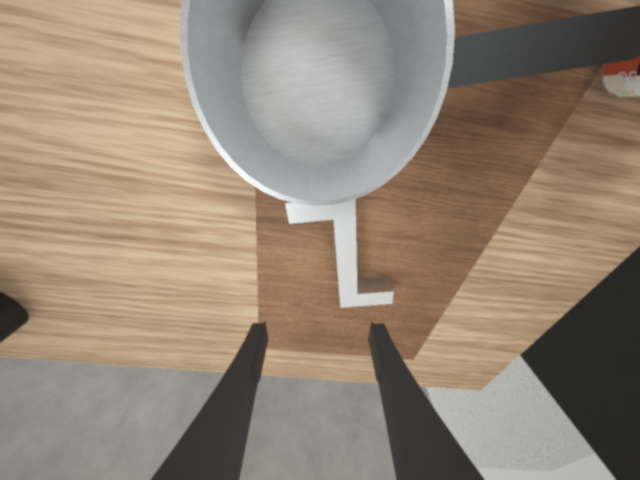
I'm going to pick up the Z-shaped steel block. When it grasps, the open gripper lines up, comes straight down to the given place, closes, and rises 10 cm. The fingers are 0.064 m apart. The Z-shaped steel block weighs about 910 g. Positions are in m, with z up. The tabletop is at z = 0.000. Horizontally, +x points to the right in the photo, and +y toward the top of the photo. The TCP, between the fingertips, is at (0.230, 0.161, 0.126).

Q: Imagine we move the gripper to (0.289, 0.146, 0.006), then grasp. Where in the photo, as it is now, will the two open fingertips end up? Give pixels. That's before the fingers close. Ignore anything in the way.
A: (342, 243) and (400, 243)

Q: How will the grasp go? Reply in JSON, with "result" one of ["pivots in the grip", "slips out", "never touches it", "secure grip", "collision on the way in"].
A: {"result": "collision on the way in"}

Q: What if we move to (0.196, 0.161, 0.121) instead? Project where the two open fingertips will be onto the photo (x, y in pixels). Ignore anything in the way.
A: (216, 322) and (315, 322)

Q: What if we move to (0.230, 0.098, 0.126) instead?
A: (277, 381) and (359, 381)

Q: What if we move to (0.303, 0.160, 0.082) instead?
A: (369, 282) and (449, 282)

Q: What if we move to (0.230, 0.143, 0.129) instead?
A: (270, 351) and (366, 351)
